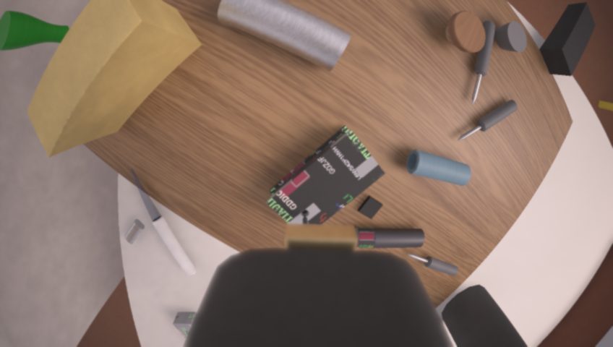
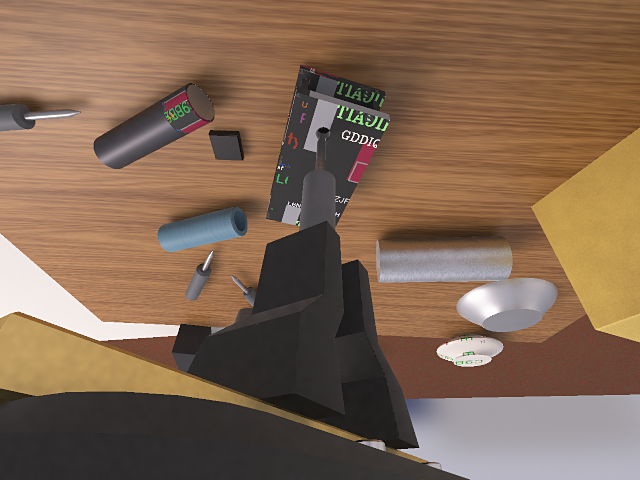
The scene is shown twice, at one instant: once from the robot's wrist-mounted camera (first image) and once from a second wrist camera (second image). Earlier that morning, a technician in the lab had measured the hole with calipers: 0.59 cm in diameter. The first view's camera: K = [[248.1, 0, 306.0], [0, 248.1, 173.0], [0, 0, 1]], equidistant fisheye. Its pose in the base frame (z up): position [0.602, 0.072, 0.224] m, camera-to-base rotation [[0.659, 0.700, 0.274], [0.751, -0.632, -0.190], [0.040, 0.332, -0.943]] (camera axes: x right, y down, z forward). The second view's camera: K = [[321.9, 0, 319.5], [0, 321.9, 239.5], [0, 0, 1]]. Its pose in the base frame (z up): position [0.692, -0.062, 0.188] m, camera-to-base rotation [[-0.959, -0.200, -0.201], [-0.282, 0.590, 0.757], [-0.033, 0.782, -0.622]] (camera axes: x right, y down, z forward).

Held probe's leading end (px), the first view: (304, 215)
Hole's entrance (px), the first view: (304, 213)
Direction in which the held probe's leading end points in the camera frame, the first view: [-0.04, -0.33, 0.94]
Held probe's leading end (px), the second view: (322, 134)
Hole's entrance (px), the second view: (323, 133)
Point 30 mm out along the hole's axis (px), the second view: (321, 178)
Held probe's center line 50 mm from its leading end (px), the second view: (317, 219)
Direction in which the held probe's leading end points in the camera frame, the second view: [0.03, -0.78, 0.62]
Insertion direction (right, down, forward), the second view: [0.03, -0.78, 0.62]
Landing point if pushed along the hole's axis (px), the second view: (322, 132)
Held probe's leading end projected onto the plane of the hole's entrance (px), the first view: (304, 214)
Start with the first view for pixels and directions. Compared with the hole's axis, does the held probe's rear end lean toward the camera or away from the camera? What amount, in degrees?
0°
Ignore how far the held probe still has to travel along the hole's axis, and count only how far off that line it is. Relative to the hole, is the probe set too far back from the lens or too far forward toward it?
Too far back from the lens, 0.9 mm.
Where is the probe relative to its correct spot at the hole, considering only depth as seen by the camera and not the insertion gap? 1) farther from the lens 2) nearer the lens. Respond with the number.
1
